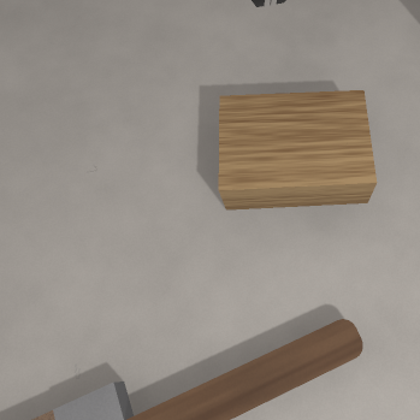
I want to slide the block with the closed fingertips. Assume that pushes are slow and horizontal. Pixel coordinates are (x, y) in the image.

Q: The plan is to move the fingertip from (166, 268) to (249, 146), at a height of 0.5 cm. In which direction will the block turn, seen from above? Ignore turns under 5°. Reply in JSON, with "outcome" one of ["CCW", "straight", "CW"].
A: {"outcome": "CW"}
